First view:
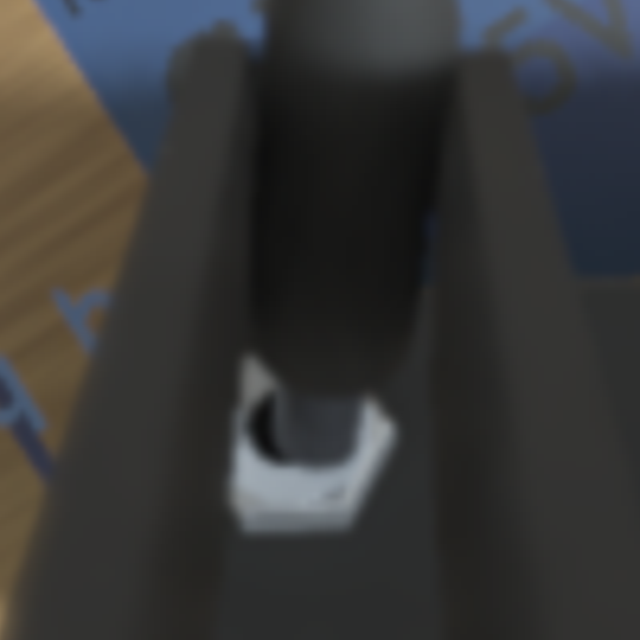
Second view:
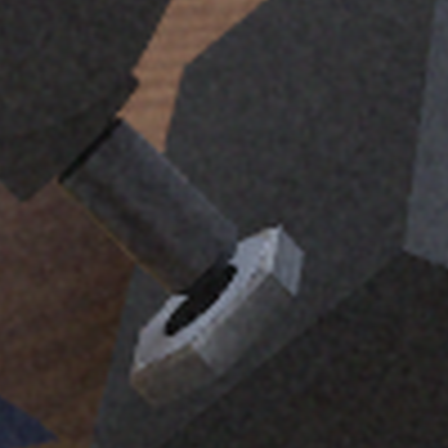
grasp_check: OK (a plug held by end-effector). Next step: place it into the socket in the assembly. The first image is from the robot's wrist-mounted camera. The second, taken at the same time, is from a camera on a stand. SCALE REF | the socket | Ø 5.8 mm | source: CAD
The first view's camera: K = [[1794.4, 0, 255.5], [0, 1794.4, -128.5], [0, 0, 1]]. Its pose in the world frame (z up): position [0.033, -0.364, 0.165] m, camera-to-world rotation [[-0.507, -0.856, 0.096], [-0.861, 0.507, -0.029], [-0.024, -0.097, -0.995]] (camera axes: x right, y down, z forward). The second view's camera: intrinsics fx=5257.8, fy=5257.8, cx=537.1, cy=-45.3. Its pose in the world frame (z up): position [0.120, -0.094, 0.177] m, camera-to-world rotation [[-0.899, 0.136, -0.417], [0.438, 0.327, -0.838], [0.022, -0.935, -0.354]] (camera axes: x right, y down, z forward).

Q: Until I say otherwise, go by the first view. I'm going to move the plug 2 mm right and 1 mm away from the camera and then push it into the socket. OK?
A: Not yet. That move goes the wrong way. Tilt the plug's back end 6° left and 4° toward the camera, pivoting on its leading end. Move the plug 2 mm left and 1 mm away from the camera. Then slide it straight in.
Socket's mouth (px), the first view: (290, 426)
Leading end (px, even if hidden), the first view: (316, 440)
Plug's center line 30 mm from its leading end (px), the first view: (353, 95)
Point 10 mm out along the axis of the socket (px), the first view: (283, 335)
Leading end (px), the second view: (214, 272)
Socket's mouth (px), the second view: (200, 300)
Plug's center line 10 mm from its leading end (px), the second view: (92, 153)
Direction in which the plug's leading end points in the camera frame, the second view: [0.70, 0.70, 0.14]
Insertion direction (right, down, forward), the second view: [0.66, 0.71, 0.25]
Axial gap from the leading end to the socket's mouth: 0 mm
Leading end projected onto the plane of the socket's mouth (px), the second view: (219, 276)
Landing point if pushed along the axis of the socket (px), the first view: (316, 443)

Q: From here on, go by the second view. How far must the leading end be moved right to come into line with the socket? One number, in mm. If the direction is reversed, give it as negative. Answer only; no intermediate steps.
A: -2

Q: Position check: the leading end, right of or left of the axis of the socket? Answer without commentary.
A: Right

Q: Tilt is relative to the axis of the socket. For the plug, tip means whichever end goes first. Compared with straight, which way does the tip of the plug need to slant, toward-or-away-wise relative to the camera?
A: Away from the camera
